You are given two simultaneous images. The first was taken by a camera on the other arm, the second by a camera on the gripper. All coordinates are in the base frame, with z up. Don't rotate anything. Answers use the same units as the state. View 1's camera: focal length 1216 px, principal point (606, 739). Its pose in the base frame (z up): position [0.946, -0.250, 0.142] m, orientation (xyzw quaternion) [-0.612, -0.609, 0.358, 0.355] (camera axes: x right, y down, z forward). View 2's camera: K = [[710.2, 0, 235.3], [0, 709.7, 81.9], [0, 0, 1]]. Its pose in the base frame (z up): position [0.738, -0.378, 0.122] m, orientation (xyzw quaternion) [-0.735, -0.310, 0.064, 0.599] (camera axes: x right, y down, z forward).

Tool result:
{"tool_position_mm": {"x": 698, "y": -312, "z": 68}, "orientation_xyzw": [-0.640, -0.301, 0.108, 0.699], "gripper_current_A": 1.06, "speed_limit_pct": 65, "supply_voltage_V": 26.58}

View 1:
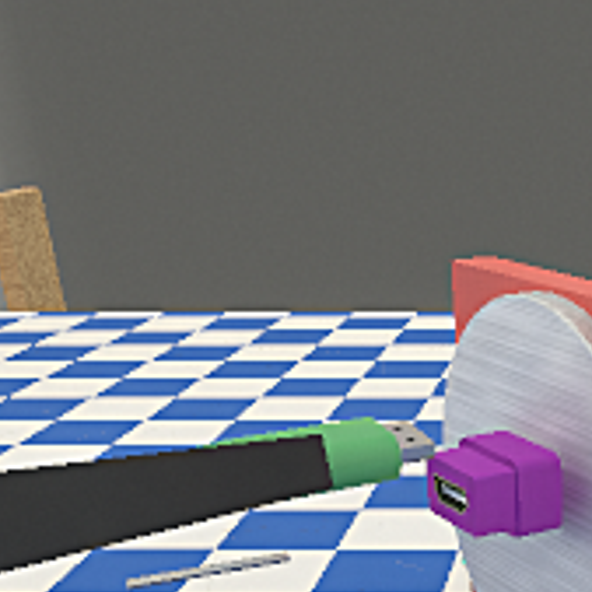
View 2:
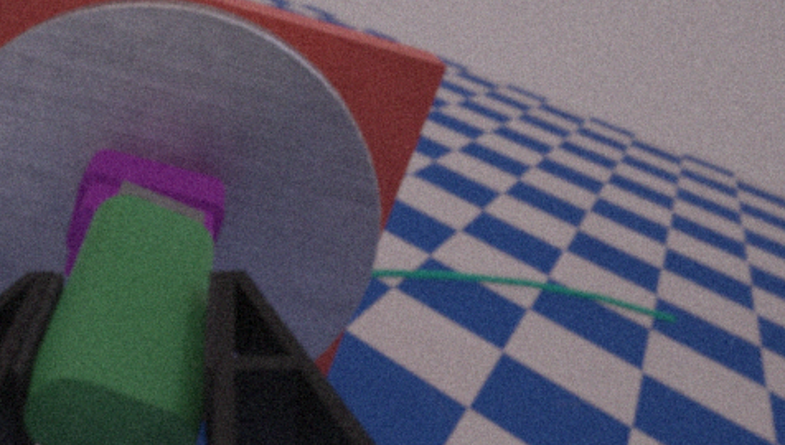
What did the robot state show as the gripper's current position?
{"x": 698, "y": -312, "z": 68}
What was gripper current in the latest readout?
1.06 A
